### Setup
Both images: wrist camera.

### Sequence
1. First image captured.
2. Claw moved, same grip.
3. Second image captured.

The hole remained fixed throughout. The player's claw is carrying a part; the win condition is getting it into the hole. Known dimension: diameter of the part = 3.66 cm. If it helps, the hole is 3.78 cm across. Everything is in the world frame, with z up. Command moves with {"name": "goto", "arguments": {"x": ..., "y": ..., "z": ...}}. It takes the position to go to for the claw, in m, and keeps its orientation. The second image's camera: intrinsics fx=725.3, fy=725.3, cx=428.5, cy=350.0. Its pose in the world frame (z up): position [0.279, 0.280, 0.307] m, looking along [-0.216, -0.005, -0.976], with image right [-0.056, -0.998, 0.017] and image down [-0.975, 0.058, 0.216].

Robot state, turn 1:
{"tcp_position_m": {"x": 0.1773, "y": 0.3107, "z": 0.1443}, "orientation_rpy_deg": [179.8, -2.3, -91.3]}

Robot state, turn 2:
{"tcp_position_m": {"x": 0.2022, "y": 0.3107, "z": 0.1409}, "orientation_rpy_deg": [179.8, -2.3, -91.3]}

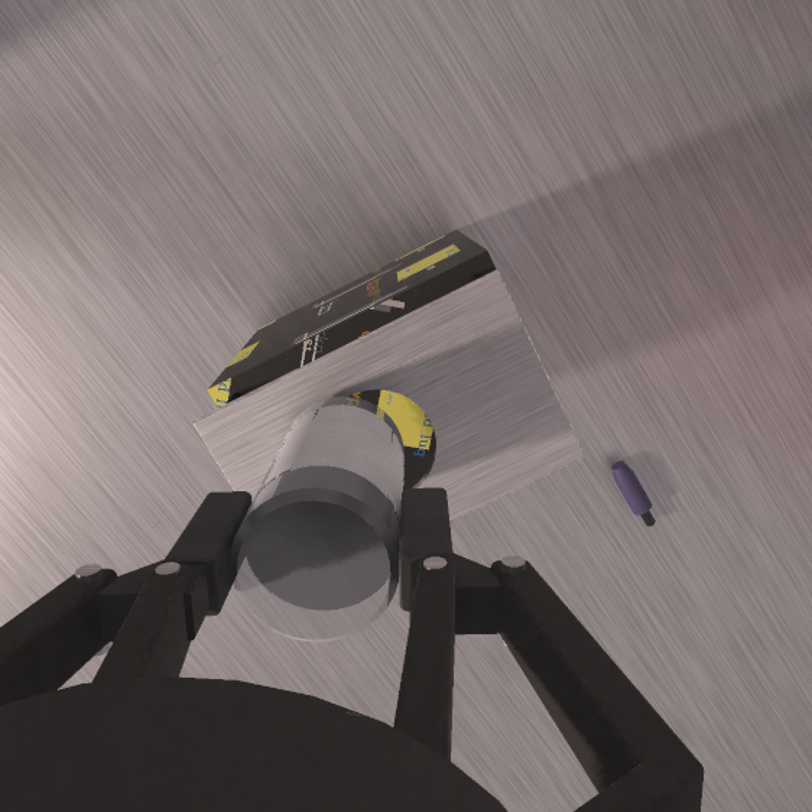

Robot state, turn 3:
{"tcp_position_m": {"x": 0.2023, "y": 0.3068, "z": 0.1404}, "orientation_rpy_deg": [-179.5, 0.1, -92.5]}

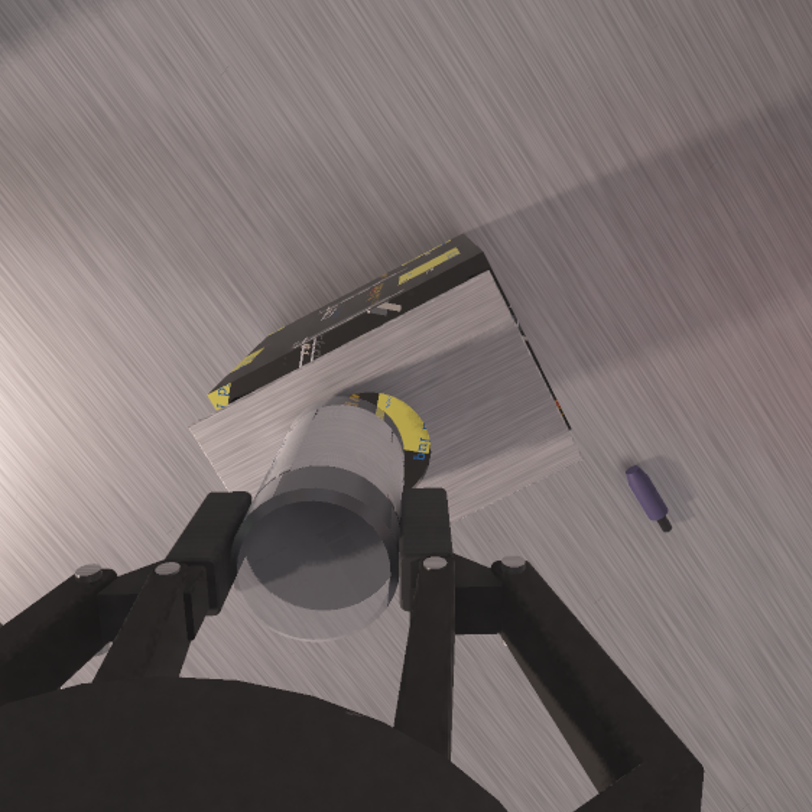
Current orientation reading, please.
[-179.5, 0.1, -92.5]
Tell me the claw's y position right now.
0.3068 m
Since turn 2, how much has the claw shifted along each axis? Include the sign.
{"x": 0.0001, "y": -0.0039, "z": -0.0005}
